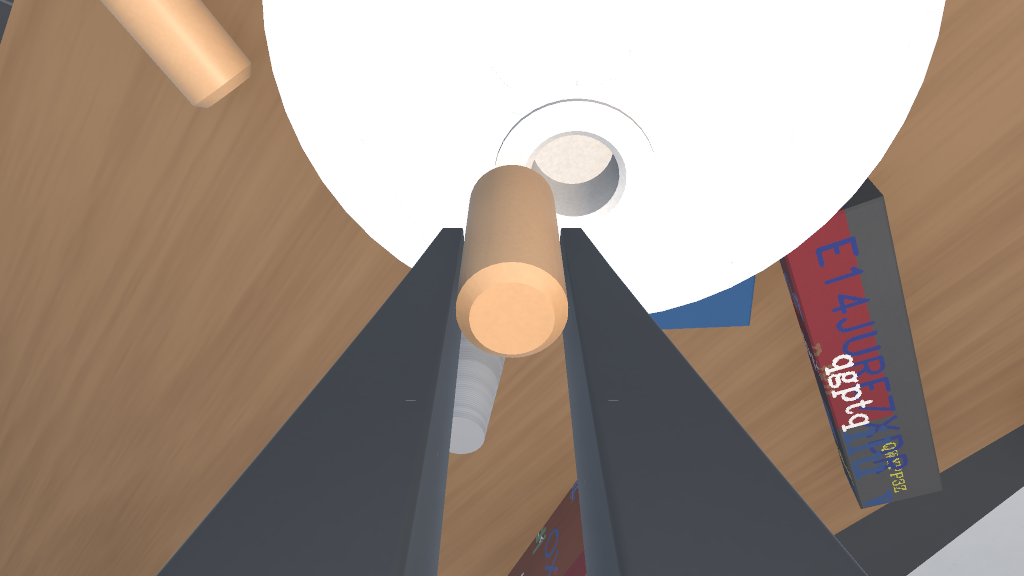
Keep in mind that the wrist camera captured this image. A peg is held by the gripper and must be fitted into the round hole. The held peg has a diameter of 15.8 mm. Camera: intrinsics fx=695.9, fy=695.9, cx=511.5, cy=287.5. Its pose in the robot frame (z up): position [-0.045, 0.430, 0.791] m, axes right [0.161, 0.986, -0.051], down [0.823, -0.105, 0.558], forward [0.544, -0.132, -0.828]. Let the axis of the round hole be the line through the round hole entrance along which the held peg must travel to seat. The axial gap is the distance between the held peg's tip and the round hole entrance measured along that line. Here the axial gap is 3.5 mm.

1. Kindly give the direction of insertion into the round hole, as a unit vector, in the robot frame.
[0.00, 0.00, -1.00]
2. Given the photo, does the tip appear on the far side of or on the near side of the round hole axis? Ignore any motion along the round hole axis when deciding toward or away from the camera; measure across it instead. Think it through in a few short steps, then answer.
Tip at [512, 201], round hole at [574, 180]
Gap along the axis ≈ 3.5 mm
Pushed straight in, it lands at [512, 192]
Its miss has a component of 14.3 px to the far side
Scale that way ≈ 4.77 px/mm
Offset = 14.3 / 4.77 = 3.0 mm
So: far side
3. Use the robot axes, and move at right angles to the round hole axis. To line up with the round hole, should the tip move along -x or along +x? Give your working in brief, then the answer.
Move right ≈ 11.7 mm, along [0.16, 0.99, 0.00]
Move to the far side ≈ -3.0 mm, along [0.99, -0.16, 0.00]
x: 11.7 × 0.16 + -3.0 × 0.99 = -1.1 mm
So: -x
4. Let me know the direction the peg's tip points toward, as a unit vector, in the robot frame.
[0.06, -0.06, -1.00]
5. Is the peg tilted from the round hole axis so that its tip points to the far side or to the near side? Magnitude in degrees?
4 degrees to the far side
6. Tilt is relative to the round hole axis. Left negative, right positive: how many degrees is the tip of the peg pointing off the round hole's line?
-3°
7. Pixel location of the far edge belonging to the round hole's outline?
[572, 219]
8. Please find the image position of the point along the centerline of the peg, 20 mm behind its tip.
[512, 249]
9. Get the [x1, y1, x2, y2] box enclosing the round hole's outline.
[530, 137, 619, 219]
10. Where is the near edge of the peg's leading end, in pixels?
[512, 171]
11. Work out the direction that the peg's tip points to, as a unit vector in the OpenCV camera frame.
[0.00, -0.50, 0.86]
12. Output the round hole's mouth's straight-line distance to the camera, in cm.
13.4 cm
